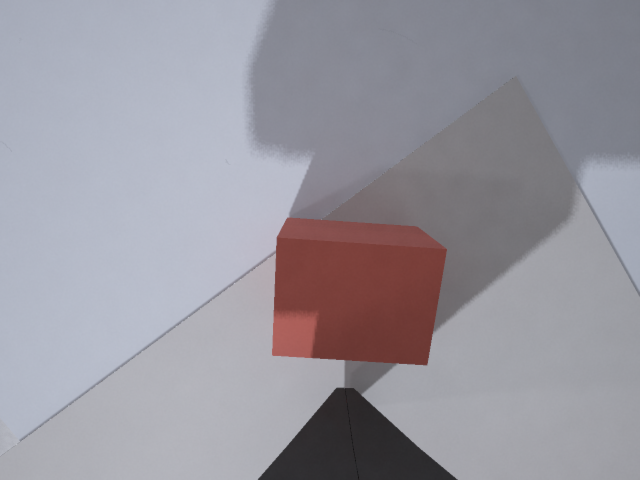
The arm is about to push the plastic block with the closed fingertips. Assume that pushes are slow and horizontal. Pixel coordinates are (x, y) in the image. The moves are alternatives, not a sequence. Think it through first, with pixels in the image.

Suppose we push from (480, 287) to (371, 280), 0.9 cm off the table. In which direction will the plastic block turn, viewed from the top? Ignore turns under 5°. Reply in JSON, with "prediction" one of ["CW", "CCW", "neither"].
Center of mass: (351, 285)
The line of the push goes through the center of mass.
That leaves almost no lever to turn it.
Answer: {"prediction": "neither"}

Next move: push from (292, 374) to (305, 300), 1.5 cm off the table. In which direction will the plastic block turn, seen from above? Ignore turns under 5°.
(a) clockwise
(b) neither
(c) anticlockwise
Center of mass: (351, 285)
Looking along the push, its line passes 1.3 cm left of the center of mass.
Pushing on the left turns it clockwise.
Answer: a

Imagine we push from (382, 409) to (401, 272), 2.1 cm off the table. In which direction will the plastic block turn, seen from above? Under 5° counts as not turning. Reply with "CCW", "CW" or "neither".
Center of mass: (351, 285)
Looking along the push, its line passes 1.3 cm right of the center of mass.
Pushing on the right turns it counterclockwise.
Answer: CCW
